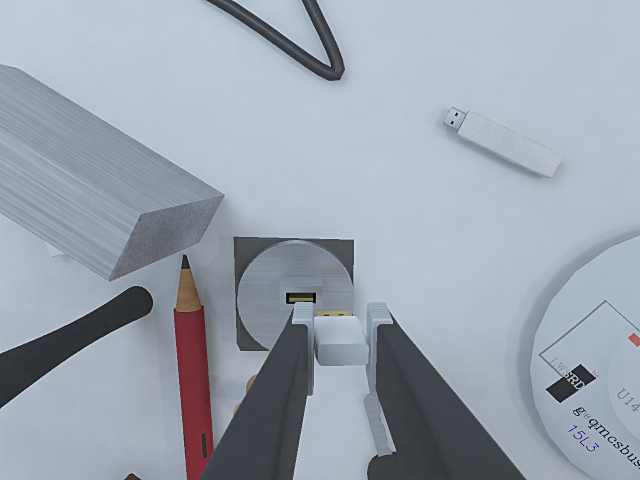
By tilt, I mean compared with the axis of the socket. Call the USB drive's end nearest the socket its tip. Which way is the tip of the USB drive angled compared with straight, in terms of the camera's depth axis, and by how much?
Away from the camera, 2°

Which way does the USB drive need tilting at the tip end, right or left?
Right

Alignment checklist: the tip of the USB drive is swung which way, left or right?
left

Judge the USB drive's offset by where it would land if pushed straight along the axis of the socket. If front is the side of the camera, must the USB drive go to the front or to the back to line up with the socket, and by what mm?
To the front, 3 mm.

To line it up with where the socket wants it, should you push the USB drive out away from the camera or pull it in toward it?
Pull in

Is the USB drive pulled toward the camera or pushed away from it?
pushed

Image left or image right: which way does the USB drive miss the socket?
Image right
